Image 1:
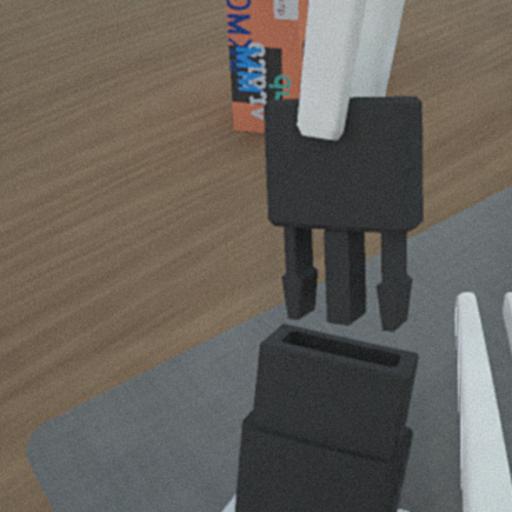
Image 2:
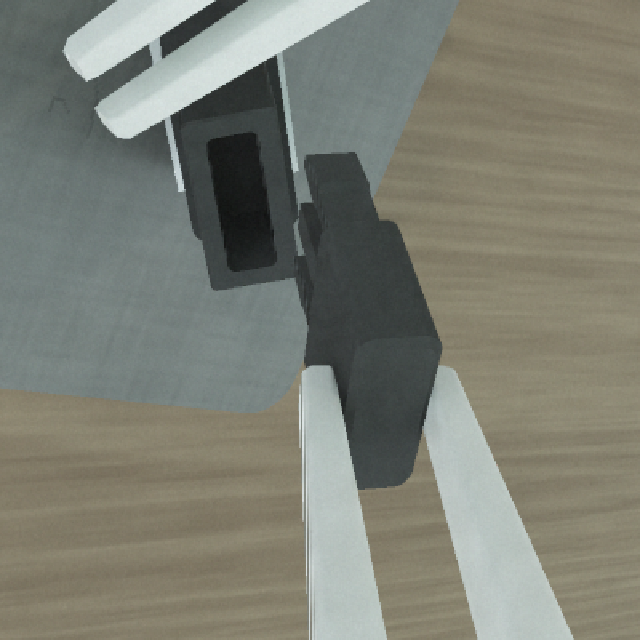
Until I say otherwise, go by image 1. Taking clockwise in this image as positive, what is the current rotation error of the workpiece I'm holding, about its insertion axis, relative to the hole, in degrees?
+10°
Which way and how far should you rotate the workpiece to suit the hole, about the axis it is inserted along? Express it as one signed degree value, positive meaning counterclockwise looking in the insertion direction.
+10°
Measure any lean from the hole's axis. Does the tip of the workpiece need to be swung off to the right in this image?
No.
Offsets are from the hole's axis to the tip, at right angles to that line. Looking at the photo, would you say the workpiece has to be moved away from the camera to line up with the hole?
Yes
